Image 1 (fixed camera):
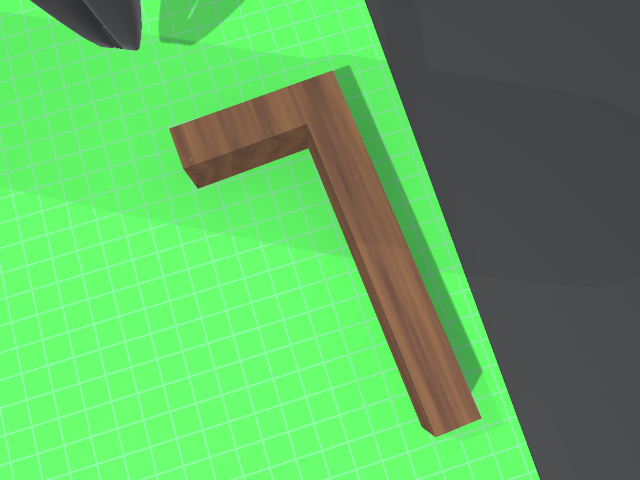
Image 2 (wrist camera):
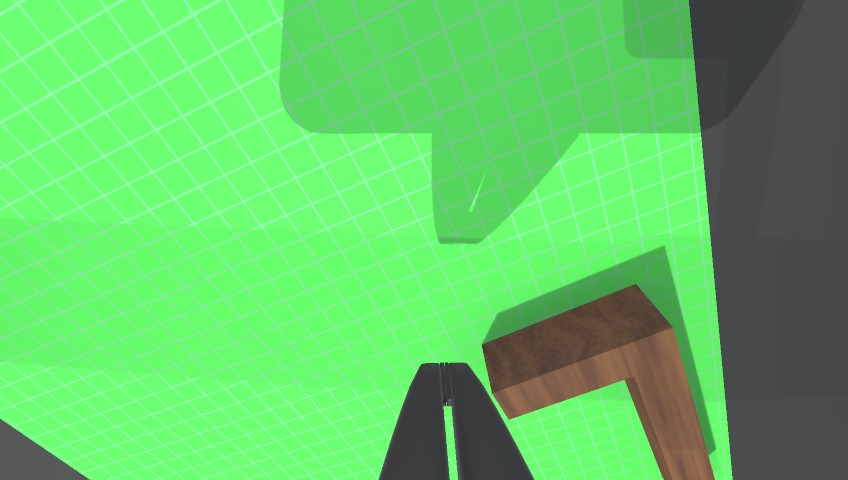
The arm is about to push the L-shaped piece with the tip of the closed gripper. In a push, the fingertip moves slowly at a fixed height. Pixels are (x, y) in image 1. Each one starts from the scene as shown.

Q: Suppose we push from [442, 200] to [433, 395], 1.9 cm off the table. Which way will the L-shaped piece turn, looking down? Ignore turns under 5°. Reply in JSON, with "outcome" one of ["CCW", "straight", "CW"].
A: {"outcome": "CW"}

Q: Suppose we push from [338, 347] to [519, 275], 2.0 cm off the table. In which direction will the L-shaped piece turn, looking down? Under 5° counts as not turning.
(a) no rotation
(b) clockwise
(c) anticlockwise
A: c

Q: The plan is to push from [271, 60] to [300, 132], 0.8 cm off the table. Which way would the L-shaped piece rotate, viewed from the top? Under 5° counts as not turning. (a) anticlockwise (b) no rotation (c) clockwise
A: b

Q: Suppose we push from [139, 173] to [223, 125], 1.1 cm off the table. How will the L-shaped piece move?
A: It slides, and turns clockwise by about 15° (seen from above).

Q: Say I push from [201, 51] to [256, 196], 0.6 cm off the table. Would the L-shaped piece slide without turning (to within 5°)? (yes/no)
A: no

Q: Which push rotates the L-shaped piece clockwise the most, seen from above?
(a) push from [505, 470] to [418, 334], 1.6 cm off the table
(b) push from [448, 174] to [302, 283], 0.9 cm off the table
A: (b)

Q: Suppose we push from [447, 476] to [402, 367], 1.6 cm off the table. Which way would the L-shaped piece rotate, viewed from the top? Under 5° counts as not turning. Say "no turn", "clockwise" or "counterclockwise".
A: no turn

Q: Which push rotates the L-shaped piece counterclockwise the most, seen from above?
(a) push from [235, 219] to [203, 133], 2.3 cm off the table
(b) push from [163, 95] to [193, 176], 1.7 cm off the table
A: (b)
